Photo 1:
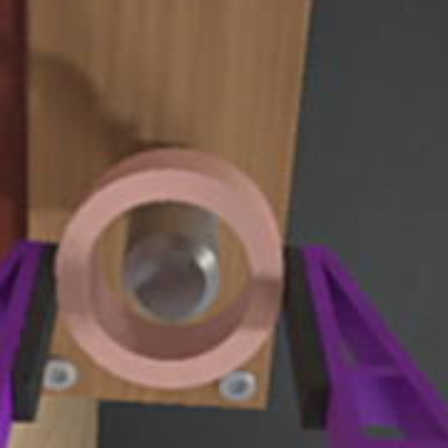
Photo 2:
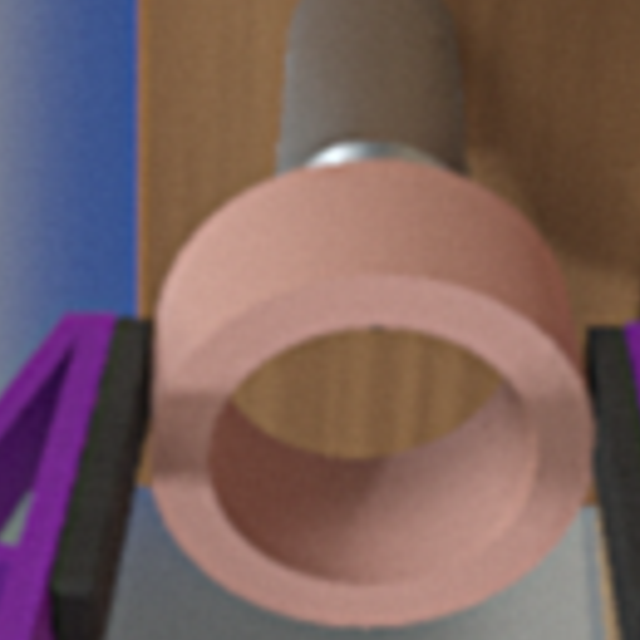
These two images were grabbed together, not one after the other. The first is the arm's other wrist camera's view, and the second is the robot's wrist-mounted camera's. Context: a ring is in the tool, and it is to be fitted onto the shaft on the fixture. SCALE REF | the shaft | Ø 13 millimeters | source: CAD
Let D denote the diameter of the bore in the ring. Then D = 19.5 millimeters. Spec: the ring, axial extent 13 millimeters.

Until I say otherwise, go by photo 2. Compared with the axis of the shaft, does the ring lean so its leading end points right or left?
Left
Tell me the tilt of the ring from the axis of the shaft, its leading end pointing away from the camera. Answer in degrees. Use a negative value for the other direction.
-7.5
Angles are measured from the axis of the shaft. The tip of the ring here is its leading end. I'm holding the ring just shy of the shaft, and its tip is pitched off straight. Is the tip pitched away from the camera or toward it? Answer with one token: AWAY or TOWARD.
TOWARD
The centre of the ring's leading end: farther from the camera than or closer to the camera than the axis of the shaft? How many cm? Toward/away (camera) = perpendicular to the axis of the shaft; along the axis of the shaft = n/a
Farther, 0.53 cm
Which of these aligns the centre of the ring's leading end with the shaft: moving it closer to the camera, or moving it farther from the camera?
Closer
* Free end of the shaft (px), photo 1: (169, 283)
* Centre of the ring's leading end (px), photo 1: (174, 252)
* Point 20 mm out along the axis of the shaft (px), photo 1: (165, 358)
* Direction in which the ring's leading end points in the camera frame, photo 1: [0.10, -0.34, 0.94]
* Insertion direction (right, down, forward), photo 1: [0.06, -0.46, 0.89]
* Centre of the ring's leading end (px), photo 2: (363, 336)
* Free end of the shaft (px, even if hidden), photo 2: (373, 248)
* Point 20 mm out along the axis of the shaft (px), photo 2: (374, 402)
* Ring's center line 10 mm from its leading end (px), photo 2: (369, 432)
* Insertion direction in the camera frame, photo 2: [0.04, -0.52, 0.85]
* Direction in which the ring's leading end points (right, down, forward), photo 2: [-0.01, -0.63, 0.78]
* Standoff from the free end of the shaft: 0.19 cm
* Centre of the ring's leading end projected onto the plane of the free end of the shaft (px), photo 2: (363, 323)
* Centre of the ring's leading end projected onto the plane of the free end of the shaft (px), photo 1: (174, 246)
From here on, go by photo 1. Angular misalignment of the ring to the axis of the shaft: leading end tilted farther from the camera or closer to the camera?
Farther
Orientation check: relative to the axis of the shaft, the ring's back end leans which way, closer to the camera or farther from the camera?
Closer
